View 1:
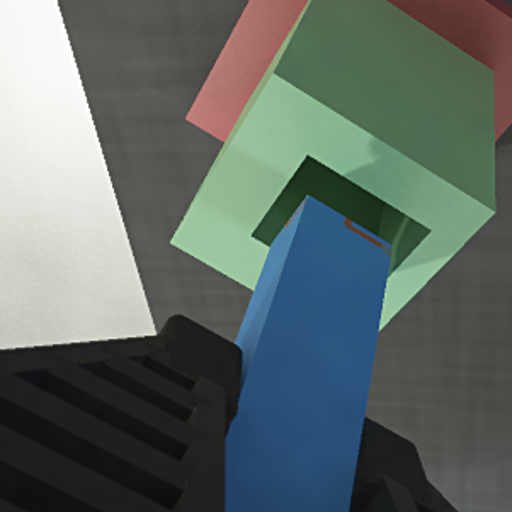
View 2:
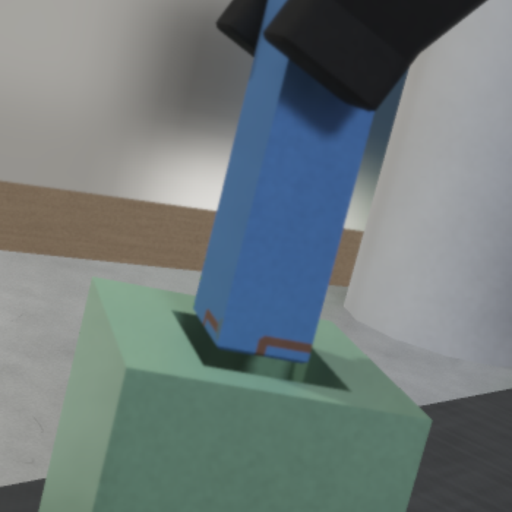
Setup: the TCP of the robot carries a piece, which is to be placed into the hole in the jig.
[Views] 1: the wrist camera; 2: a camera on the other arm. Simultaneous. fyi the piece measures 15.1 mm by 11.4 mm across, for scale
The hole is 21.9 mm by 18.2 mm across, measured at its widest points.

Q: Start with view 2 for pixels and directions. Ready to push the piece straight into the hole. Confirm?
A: Yes. It's lined up and straight, so guide it straight in.

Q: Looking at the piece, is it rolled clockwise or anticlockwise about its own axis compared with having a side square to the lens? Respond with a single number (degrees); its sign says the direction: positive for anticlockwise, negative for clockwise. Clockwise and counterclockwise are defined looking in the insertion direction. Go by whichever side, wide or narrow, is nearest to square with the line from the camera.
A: 18
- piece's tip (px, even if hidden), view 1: [331, 242]
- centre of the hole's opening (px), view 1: [338, 233]
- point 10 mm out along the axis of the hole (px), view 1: [327, 272]
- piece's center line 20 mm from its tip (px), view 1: [308, 329]
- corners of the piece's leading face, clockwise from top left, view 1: [309, 196], [388, 244], [351, 286], [275, 241]
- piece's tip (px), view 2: [246, 337]
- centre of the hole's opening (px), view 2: [255, 348]
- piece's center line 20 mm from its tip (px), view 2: [286, 182]
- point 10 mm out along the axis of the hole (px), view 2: [275, 272]
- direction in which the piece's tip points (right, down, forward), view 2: [-0.22, 0.96, 0.18]
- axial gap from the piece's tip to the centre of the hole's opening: 1.2 mm
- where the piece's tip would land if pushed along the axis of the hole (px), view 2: [244, 346]
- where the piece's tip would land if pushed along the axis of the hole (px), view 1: [332, 238]
